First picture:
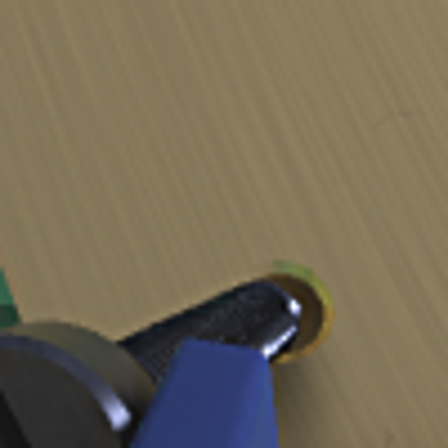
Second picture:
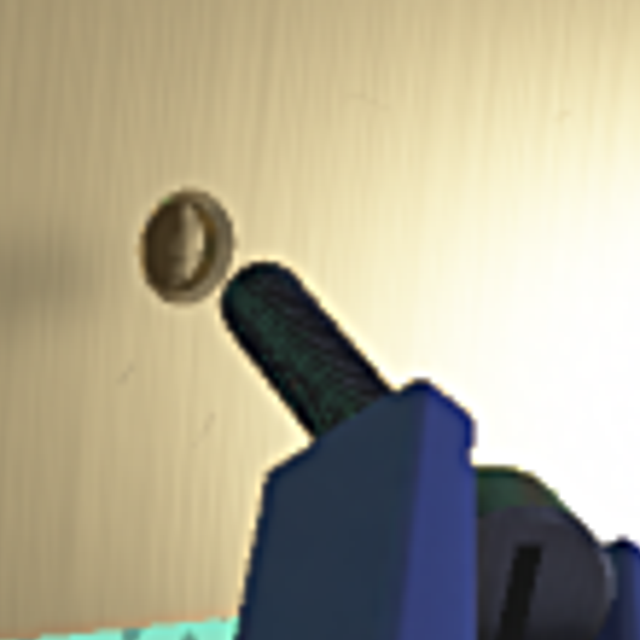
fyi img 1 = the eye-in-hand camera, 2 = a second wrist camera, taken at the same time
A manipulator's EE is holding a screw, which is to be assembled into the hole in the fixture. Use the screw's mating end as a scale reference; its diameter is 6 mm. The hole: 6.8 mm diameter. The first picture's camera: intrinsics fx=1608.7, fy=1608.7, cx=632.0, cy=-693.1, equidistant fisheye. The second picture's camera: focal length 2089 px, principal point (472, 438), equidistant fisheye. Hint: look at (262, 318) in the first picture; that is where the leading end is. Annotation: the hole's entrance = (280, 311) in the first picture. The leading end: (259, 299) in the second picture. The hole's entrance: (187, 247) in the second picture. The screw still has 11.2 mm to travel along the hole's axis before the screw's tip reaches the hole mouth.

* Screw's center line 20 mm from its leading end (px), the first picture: (175, 367)
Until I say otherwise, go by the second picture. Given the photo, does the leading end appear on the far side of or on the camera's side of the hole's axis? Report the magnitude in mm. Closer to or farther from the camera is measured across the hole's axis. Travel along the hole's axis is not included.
1.2 mm to the camera's side
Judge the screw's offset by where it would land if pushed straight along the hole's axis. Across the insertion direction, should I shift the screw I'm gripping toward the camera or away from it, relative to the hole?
I should shift it away from the camera.
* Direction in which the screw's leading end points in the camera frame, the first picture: [0.04, 0.44, 0.90]
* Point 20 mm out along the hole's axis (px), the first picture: (258, 254)
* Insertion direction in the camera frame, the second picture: [-0.67, -0.17, 0.72]
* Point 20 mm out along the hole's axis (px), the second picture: (363, 279)
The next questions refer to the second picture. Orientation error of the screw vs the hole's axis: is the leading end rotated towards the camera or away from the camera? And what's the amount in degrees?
16° away
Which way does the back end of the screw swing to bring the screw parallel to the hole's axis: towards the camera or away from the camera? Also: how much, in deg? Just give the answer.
16° away
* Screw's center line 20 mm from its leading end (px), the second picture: (356, 419)
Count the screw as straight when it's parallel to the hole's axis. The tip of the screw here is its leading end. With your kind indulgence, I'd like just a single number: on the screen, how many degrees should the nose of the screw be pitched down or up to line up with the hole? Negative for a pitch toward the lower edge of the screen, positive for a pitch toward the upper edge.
-16°
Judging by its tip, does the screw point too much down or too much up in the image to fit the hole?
up
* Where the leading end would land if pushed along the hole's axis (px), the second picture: (166, 280)
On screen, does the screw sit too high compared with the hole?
No
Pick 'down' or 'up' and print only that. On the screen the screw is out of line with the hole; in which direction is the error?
down
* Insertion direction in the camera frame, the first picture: [-0.12, 0.73, 0.67]
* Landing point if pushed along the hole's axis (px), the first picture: (274, 345)
